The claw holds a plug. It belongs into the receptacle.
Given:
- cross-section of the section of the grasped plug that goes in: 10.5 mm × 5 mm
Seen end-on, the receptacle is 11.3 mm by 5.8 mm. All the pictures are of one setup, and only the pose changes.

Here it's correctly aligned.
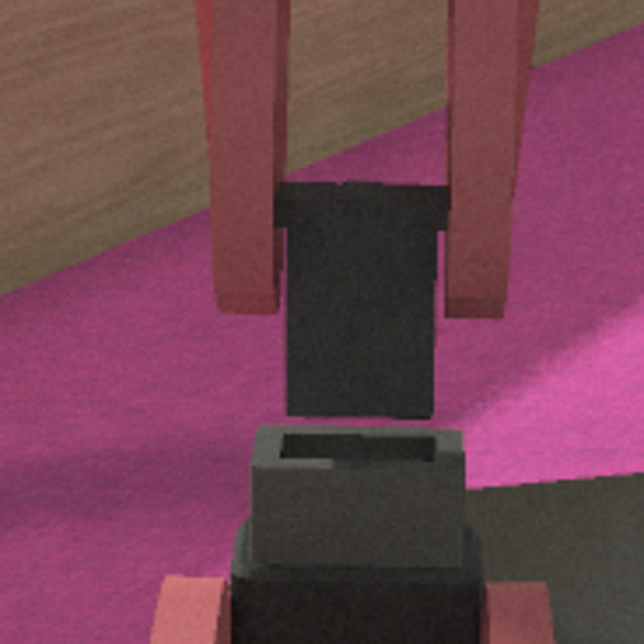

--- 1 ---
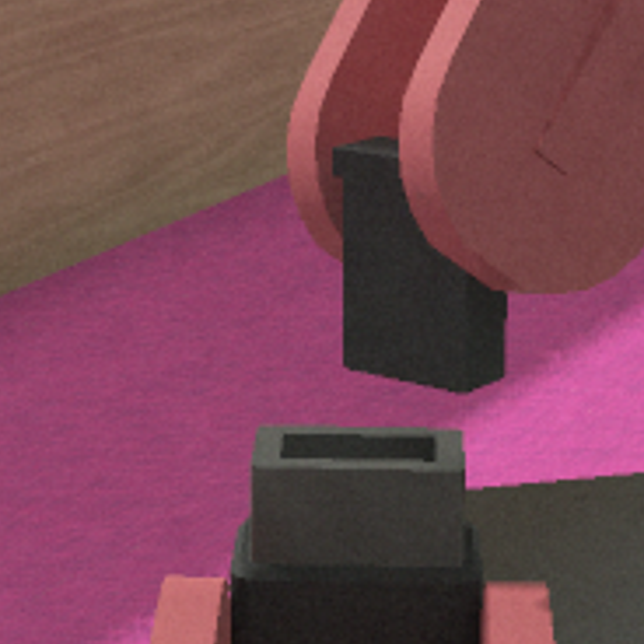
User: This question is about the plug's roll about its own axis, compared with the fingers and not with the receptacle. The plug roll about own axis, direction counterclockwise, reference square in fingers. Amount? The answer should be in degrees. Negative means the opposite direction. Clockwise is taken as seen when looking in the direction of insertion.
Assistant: 23
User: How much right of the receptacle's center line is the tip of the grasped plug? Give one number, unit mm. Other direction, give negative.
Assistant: 4.5
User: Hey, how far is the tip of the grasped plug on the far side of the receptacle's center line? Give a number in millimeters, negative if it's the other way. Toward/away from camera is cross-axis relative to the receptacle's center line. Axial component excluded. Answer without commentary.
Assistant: -2.0
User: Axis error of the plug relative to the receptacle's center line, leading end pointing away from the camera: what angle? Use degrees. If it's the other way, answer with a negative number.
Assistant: 0
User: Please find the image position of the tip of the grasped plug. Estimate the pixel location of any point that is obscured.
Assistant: (423, 374)
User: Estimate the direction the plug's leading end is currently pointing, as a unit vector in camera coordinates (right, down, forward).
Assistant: [-0.01, 0.93, 0.36]

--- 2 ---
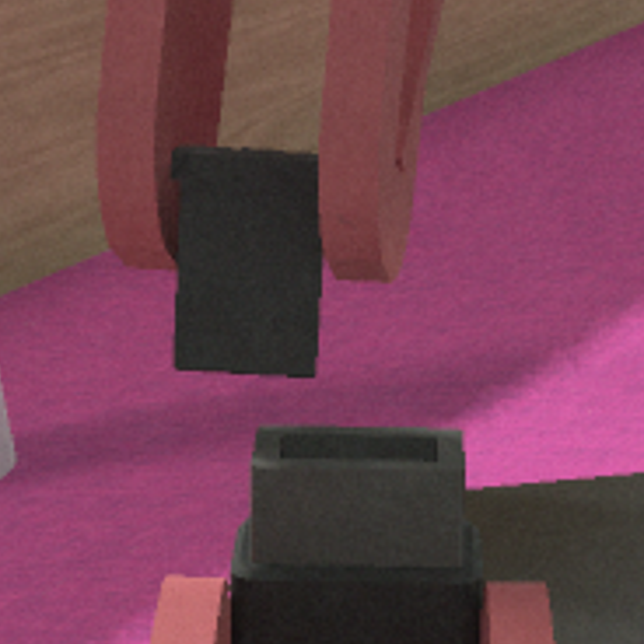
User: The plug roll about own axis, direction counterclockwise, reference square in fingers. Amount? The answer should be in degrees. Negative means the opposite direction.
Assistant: 10
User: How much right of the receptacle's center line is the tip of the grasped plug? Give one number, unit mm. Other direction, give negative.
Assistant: -8.4
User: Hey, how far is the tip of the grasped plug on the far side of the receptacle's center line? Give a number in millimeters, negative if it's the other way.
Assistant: 6.0
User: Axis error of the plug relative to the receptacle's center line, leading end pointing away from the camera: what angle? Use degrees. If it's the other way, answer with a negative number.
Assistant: -5
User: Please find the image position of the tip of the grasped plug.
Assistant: (245, 368)
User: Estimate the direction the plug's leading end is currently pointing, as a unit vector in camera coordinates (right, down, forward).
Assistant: [-0.07, 0.96, 0.27]
